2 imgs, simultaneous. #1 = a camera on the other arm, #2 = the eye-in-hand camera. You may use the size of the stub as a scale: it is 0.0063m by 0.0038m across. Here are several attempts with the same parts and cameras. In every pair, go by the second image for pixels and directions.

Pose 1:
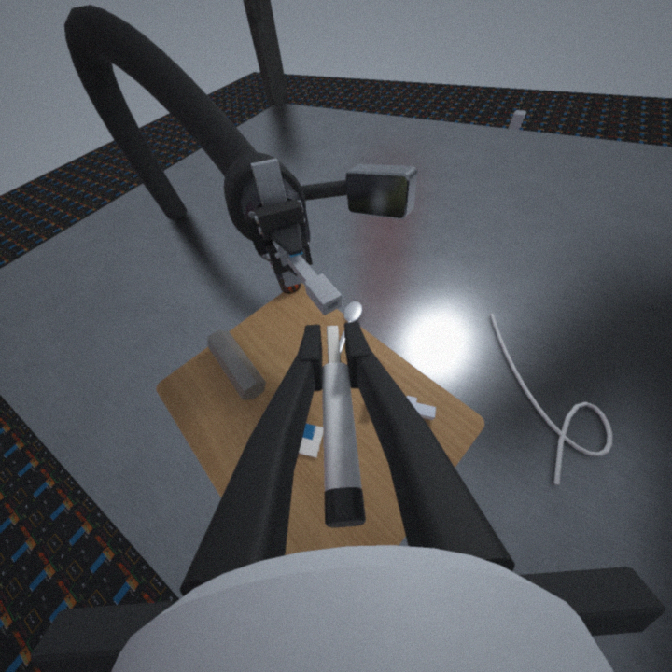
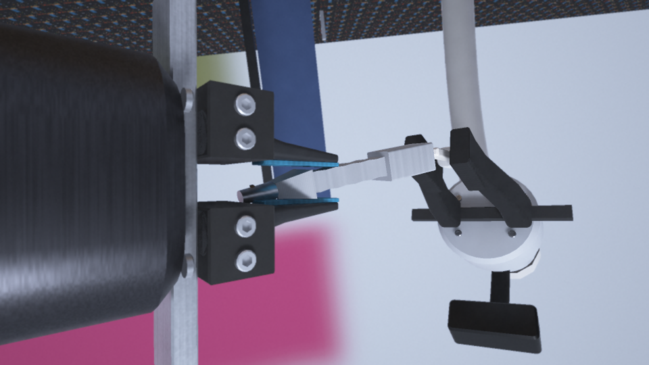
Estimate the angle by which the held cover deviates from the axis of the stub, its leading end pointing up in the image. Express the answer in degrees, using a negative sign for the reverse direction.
19

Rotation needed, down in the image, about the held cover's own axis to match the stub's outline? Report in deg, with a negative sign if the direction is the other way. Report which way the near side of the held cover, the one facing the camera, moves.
-4

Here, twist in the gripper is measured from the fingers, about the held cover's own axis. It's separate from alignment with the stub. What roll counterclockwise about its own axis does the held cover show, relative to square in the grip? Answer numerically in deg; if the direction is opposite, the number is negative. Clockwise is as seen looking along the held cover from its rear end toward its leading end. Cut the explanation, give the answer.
-3
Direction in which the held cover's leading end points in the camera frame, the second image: [0.88, -0.20, 0.44]

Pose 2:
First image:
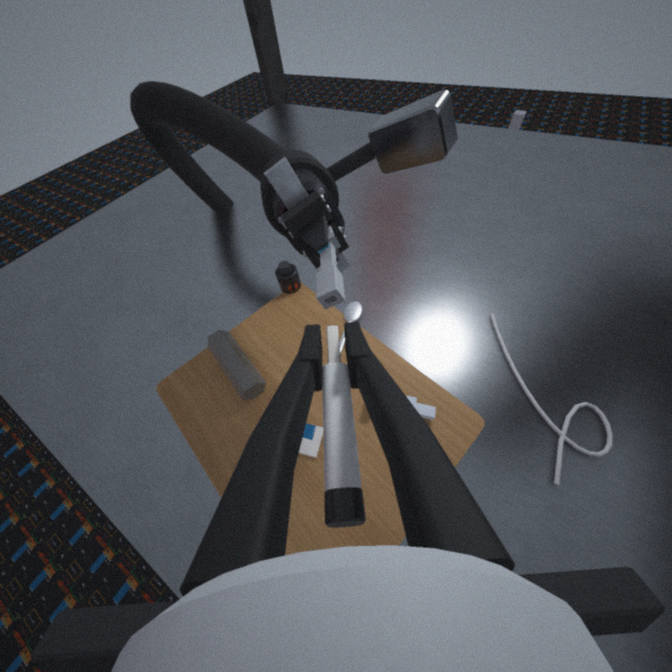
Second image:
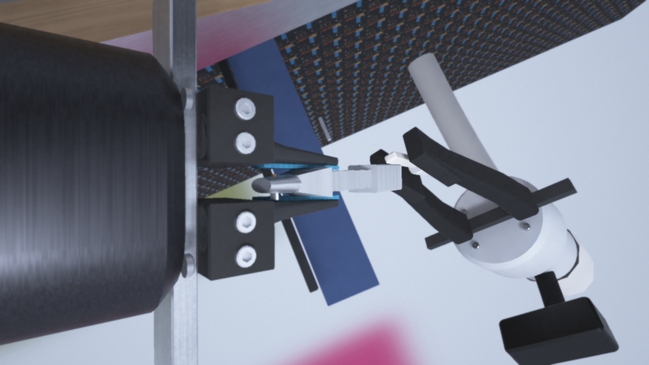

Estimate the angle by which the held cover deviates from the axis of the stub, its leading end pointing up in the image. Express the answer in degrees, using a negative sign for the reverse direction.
5

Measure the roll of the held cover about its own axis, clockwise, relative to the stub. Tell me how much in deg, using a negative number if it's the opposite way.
27

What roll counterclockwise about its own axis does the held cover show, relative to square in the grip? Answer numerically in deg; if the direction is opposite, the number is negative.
0
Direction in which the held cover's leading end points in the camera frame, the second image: [0.61, -0.04, 0.79]

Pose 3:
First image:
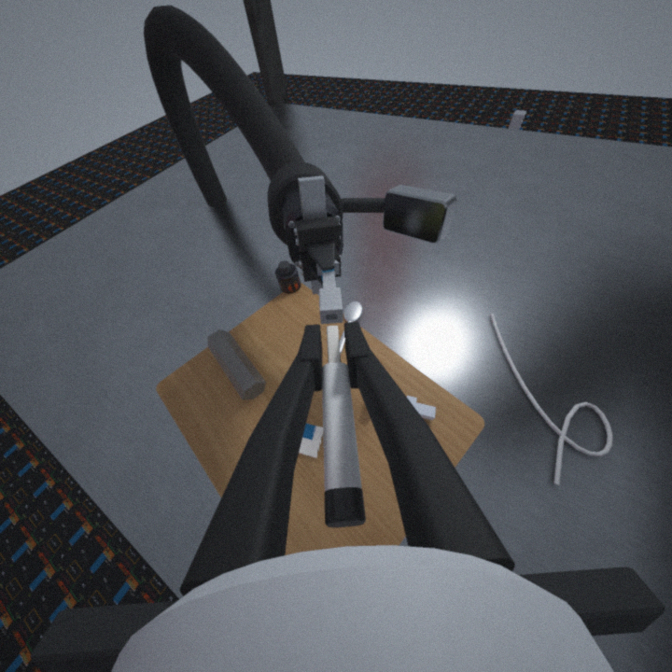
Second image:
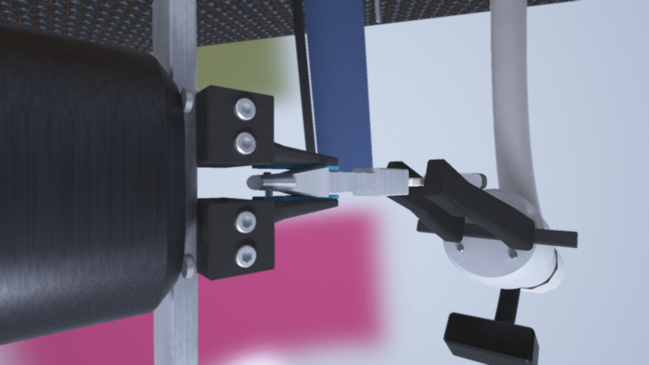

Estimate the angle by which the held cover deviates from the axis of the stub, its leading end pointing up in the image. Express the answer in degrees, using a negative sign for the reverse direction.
0

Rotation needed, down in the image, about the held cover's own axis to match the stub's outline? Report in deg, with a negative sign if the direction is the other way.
0

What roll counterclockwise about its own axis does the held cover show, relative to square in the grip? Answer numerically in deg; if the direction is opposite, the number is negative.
0
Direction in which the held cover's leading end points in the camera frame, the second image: [0.68, 0.00, 0.74]
